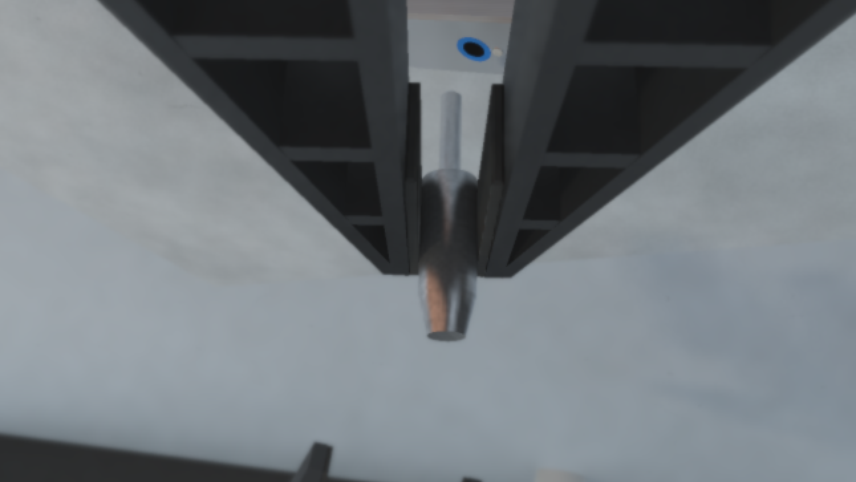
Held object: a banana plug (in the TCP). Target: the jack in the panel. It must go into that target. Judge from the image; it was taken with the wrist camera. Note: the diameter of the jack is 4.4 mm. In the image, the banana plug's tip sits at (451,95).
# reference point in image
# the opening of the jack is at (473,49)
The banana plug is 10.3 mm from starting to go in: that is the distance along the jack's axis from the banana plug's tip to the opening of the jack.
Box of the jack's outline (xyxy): [463, 41, 484, 57]
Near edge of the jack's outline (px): (476,43)
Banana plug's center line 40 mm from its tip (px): (447,298)
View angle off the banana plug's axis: 56 deg
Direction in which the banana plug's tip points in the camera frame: [0.04, -0.94, 0.33]
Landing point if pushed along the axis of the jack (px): (469,50)
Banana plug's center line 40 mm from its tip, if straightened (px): (373,287)
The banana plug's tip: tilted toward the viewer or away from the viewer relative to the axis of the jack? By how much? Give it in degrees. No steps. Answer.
Away, 5 deg
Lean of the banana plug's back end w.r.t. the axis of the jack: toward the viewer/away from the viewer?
Toward
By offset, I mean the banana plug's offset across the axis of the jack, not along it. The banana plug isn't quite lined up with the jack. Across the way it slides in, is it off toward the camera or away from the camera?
away
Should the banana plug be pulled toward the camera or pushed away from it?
pulled
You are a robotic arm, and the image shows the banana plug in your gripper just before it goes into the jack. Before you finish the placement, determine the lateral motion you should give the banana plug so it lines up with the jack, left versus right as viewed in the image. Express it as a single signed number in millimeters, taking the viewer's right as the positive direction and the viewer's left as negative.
+0.7 mm
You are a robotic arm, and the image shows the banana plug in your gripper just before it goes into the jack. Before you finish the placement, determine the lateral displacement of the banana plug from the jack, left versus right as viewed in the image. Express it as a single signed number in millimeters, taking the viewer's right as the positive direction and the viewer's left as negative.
-0.7 mm
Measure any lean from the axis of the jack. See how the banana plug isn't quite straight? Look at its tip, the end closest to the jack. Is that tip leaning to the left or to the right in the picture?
Left
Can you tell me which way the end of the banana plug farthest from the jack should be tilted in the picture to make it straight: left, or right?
Left
